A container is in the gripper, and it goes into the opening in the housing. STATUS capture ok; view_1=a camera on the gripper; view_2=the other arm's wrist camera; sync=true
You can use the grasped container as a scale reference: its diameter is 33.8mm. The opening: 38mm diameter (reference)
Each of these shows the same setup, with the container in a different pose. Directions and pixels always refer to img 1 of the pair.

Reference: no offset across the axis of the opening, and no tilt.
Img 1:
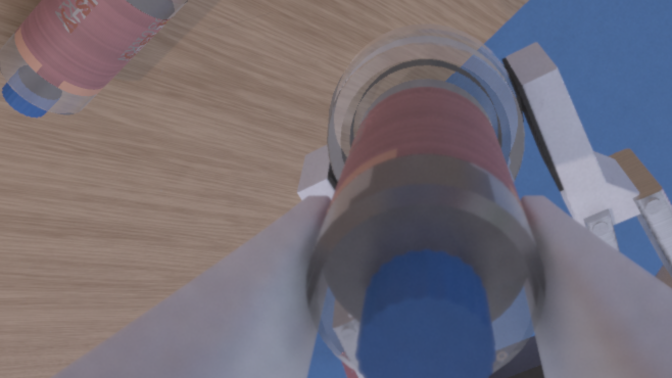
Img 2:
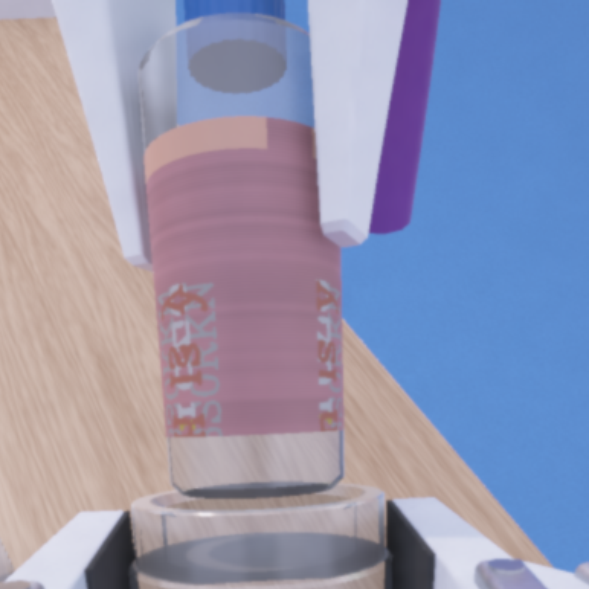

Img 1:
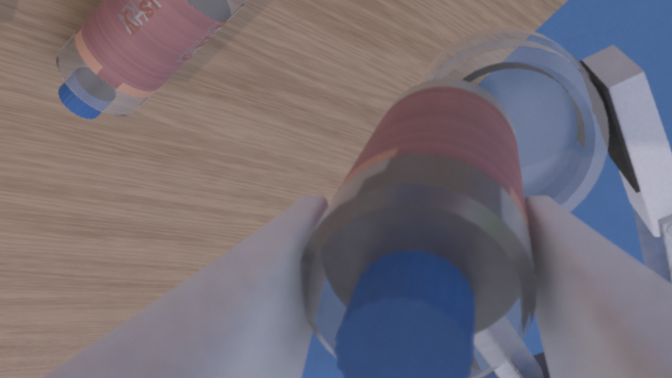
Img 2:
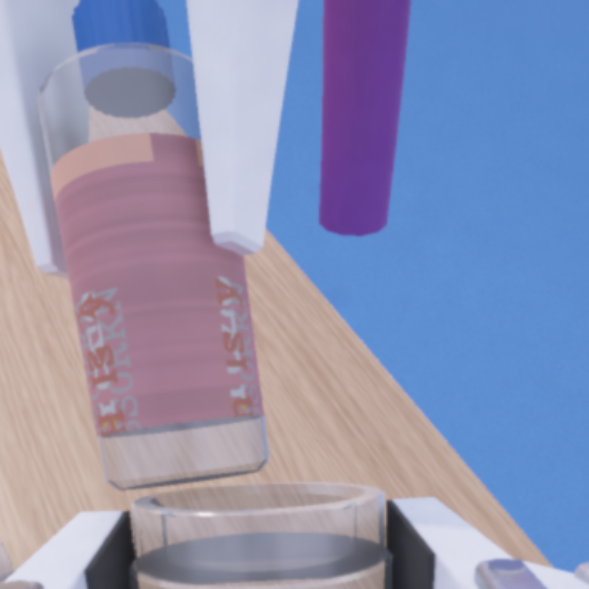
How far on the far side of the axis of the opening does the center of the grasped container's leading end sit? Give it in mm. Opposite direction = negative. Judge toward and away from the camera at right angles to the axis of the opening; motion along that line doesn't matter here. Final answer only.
-6
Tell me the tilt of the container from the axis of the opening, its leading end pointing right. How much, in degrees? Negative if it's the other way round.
5
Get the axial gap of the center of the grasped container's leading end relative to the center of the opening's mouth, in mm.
3 mm

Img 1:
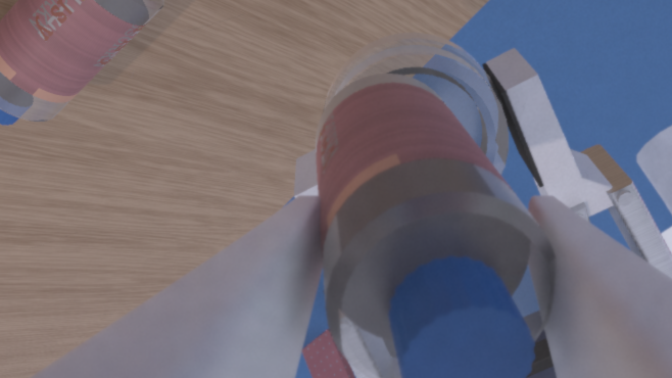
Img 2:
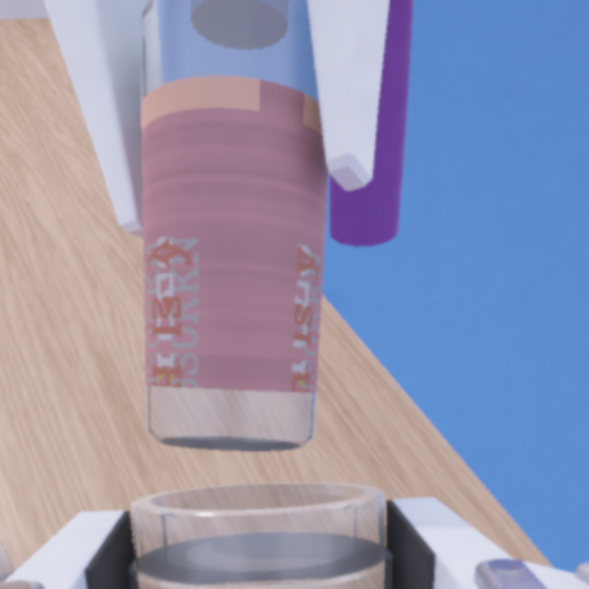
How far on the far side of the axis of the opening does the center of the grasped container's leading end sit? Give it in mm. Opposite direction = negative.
-6
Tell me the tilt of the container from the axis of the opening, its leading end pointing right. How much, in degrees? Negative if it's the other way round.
-6
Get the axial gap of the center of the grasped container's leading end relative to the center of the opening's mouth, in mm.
10 mm

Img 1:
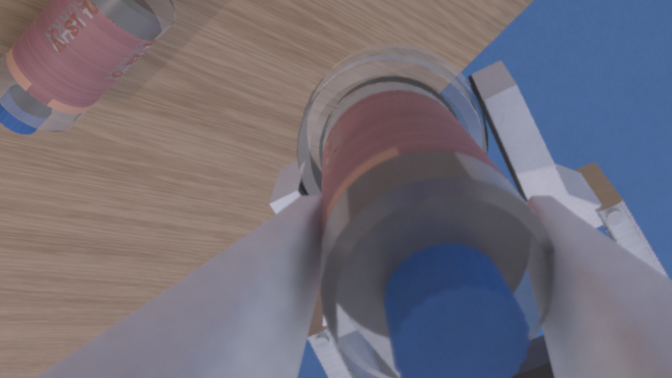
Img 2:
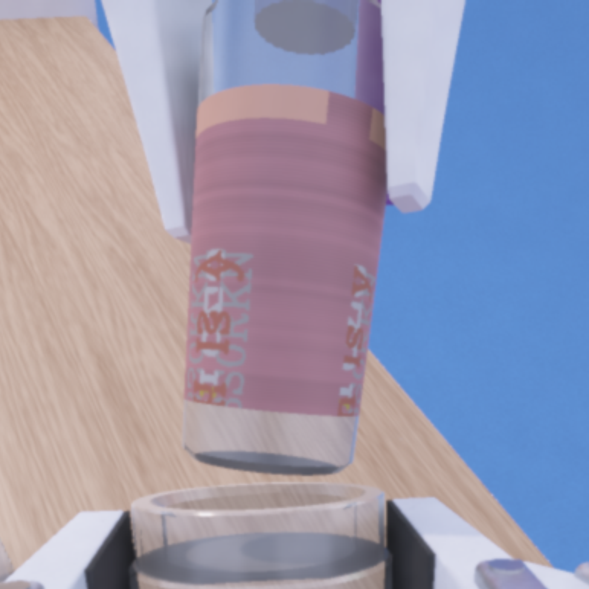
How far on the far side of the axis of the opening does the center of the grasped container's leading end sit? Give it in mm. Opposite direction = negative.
-4
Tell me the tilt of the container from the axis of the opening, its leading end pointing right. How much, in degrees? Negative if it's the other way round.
-9
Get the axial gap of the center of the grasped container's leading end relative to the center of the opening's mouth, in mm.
6 mm

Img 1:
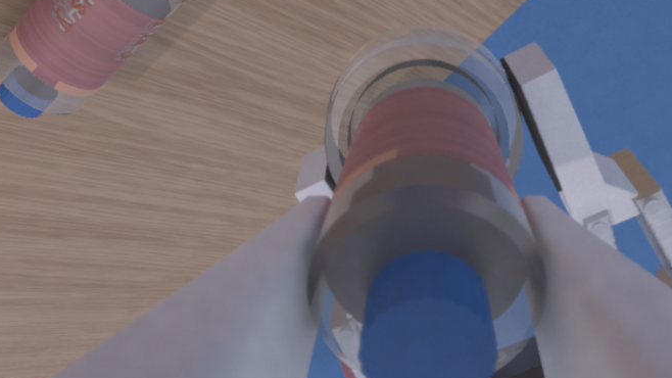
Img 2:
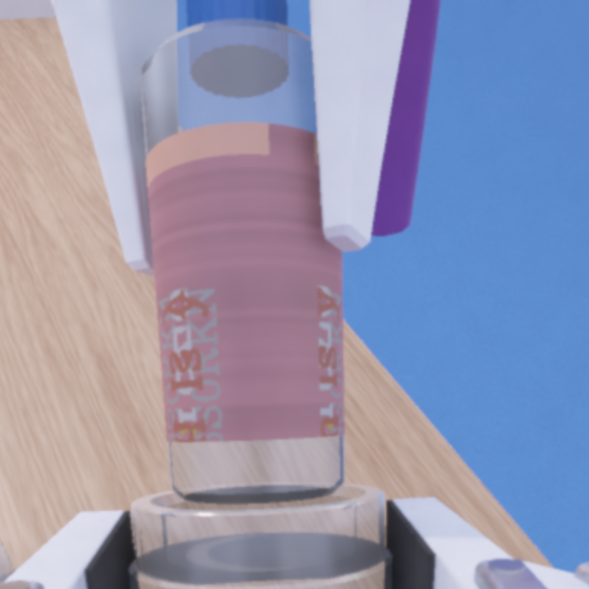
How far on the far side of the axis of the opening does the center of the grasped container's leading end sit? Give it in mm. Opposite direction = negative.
0
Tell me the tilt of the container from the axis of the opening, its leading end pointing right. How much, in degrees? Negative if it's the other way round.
0
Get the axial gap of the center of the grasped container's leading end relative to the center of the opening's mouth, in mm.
0 mm

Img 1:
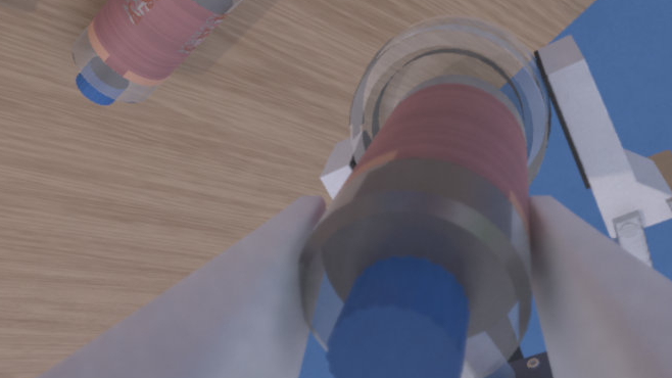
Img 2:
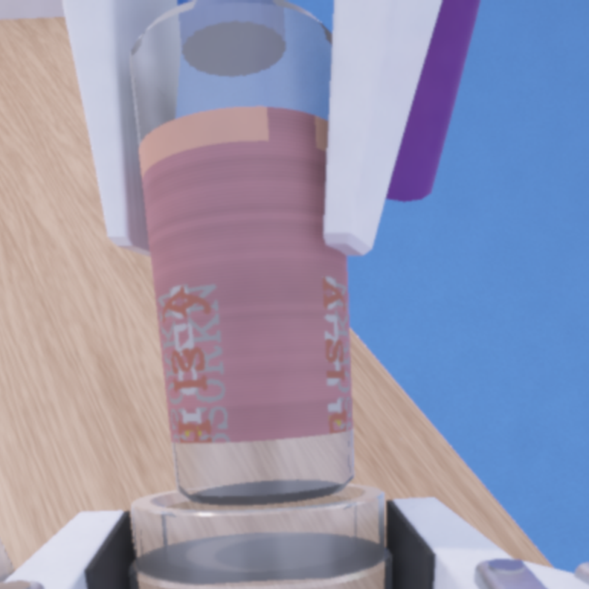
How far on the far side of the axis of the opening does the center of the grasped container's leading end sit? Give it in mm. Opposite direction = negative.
1
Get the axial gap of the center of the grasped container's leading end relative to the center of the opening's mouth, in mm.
1 mm
